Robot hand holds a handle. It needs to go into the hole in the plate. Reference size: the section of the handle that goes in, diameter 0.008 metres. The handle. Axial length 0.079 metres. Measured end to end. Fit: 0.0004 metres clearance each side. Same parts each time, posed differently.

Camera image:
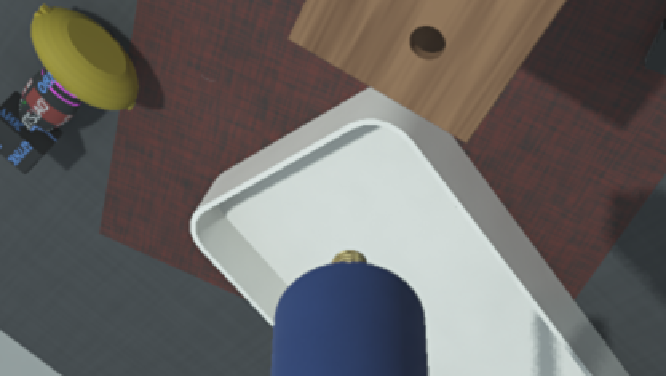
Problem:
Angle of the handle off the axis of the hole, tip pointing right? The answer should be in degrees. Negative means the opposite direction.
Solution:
-12.8
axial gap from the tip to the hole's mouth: 60 mm

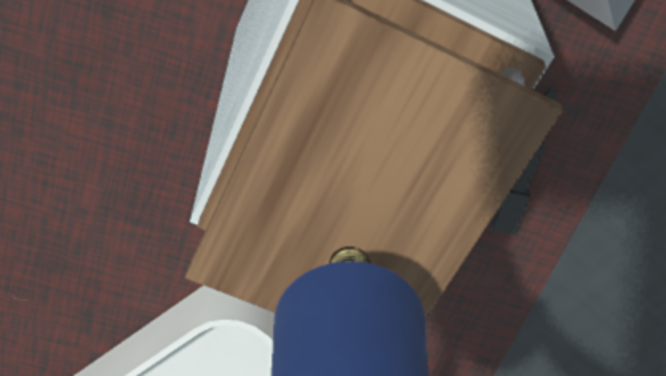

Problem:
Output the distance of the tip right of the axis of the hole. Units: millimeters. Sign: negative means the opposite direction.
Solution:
0

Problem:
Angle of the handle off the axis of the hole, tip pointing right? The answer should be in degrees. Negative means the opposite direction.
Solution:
0.0
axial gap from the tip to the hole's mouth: 0 mm
